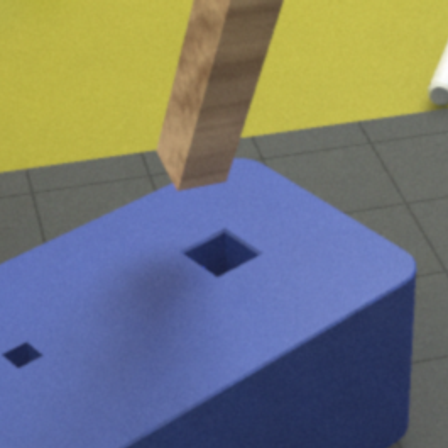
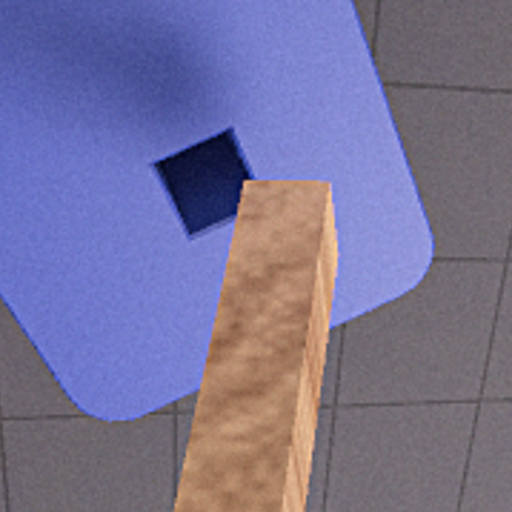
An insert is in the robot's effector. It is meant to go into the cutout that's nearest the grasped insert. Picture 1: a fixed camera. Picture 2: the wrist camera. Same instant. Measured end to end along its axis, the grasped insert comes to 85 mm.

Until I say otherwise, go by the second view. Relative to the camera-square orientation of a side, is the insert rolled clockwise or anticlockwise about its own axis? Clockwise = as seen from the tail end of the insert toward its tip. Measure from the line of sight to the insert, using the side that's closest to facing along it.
anticlockwise
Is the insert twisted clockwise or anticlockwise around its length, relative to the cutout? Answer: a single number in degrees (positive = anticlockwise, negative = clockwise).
-15
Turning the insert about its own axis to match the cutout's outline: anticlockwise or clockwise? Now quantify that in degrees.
15° anticlockwise
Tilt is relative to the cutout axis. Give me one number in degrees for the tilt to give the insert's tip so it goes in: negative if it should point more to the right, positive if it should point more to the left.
+22°
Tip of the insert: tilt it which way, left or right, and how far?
22° to the left
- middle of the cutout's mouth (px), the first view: (221, 252)
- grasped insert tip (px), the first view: (191, 167)
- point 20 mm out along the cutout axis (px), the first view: (214, 147)
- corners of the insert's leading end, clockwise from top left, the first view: (156, 151), (204, 142), (226, 182), (177, 192)
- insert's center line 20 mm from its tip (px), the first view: (215, 81)
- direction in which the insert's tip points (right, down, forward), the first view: [-0.30, 0.52, 0.80]
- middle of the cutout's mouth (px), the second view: (210, 185)
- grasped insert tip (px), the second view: (293, 216)
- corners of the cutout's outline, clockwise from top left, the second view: (154, 165), (230, 131), (263, 204), (190, 237)
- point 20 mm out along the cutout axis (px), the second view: (252, 273)
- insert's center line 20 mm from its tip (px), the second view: (272, 339)
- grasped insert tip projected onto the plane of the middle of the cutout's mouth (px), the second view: (262, 160)
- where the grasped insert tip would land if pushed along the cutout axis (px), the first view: (196, 235)
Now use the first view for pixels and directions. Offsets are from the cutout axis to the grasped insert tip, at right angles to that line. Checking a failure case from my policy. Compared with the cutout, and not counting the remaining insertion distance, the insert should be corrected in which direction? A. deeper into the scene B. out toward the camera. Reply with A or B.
B
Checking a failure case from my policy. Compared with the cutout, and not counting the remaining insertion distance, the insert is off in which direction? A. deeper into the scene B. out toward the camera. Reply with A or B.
A
